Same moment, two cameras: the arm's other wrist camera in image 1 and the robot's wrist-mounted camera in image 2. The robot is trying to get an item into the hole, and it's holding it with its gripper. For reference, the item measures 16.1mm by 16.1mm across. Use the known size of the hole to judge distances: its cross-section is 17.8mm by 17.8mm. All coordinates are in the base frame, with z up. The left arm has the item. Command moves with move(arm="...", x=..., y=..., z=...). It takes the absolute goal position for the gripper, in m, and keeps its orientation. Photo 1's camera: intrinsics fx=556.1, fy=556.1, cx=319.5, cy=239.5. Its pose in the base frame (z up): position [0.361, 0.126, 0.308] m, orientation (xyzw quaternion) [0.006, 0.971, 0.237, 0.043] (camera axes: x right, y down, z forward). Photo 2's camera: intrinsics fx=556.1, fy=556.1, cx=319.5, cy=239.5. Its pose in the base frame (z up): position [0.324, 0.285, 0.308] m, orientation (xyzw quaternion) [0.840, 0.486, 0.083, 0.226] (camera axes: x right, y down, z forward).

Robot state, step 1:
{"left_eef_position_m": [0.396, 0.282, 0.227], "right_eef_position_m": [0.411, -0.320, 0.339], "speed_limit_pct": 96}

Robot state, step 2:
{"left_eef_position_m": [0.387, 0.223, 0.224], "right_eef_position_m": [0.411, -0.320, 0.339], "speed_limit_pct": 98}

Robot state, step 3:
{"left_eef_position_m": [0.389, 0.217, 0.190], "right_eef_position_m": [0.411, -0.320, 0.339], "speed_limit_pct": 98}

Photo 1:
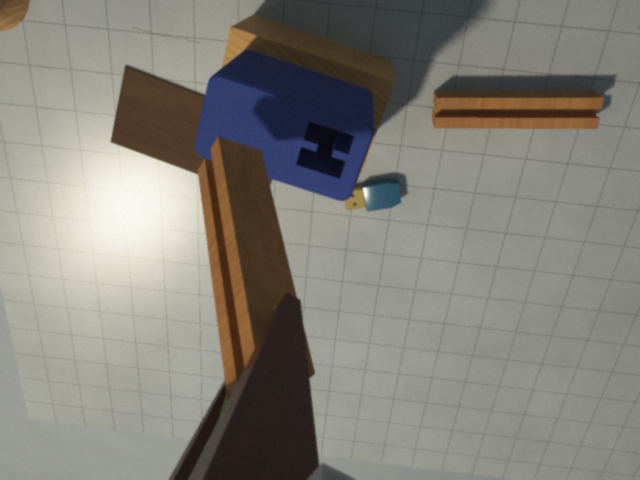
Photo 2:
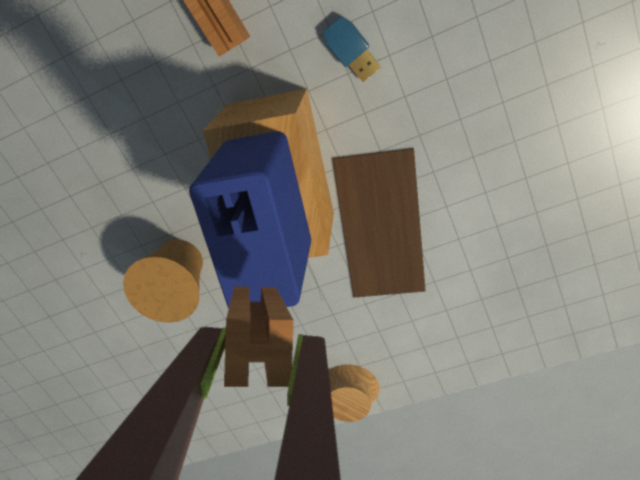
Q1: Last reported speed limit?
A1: 98%
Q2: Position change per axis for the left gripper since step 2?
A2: [0.002, -0.006, -0.034]
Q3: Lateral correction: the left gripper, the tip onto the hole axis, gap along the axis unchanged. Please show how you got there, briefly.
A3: Now at [0.389, 0.217, 0.190]
Move by [-0.031, 0.004, 0.000]
x: 0.389 - 0.031 = 0.358
y: 0.217 + 0.004 = 0.221
z: 0.190 + 0.000 = 0.190
=> move(arm="left", x=0.358, y=0.221, z=0.190)
